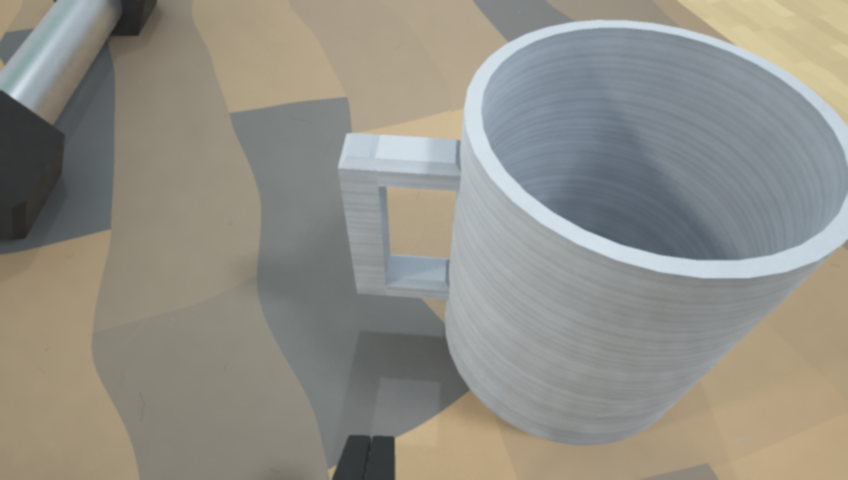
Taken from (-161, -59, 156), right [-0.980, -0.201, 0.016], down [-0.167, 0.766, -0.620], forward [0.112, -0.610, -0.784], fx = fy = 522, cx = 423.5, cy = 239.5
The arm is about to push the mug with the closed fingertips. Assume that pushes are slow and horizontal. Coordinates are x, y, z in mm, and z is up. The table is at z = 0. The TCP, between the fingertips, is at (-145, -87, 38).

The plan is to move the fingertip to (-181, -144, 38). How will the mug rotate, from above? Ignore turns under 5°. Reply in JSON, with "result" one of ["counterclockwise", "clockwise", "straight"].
{"result": "straight"}
